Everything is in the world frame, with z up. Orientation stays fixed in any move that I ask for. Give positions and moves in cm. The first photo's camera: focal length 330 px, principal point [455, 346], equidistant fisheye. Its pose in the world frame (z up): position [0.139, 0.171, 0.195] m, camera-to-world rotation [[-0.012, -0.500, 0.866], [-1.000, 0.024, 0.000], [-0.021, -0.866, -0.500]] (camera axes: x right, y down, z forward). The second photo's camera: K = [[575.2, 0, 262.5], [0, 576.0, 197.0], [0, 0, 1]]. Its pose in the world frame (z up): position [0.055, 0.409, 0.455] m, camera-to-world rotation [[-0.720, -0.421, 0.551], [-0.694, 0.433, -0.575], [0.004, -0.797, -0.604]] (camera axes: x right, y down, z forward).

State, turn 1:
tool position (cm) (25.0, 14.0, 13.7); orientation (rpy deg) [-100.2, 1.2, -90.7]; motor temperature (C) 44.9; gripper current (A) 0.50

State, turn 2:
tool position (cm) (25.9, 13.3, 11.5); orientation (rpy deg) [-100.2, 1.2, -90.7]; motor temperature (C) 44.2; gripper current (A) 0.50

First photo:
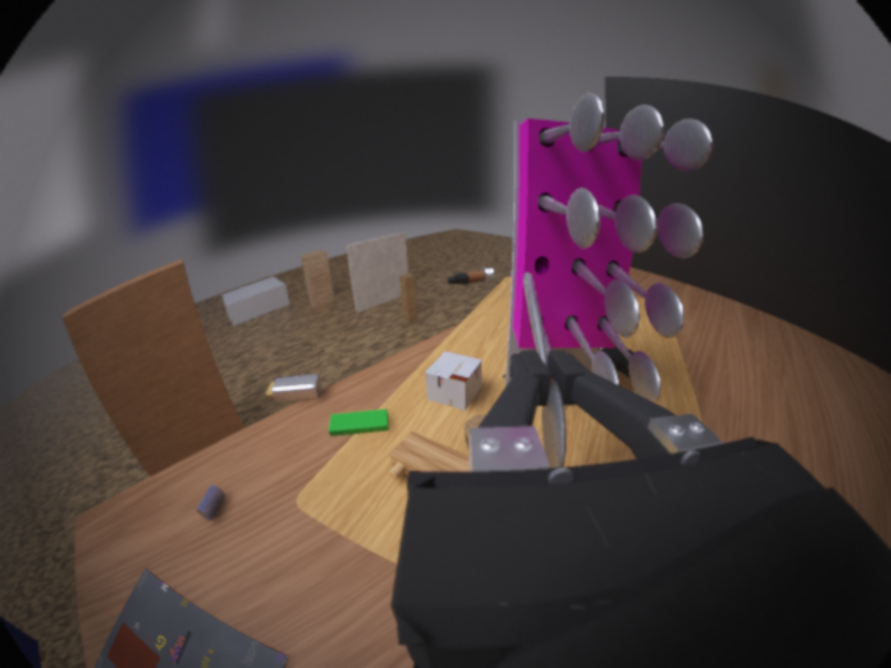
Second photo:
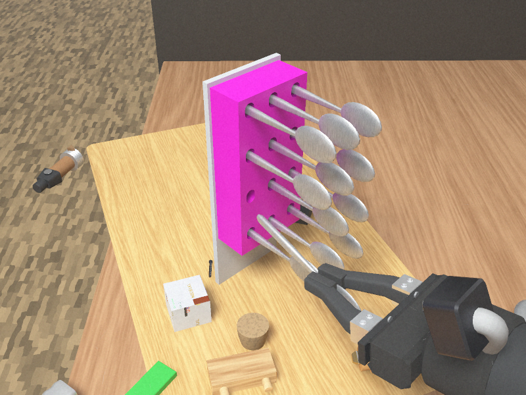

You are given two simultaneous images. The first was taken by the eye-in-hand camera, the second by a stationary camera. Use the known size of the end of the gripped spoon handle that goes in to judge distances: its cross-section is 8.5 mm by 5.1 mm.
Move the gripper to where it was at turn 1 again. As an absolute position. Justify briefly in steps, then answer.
Now at (25.9, 13.3, 11.5)
Move by (-0.9, 0.7, 2.2)
x: 25.9 - 0.9 = 25.0
y: 13.3 + 0.7 = 14.0
z: 11.5 + 2.2 = 13.7
Answer: (25.0, 14.0, 13.7)
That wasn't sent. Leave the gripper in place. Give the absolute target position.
(25.9, 13.3, 11.5)
